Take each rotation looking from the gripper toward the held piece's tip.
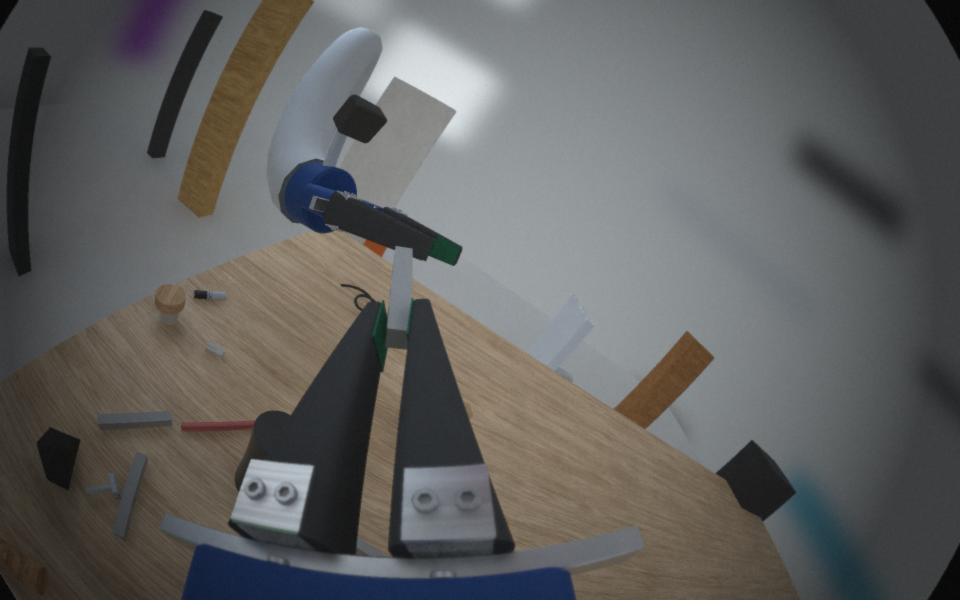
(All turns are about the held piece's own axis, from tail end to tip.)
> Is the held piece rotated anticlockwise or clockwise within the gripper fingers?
Clockwise
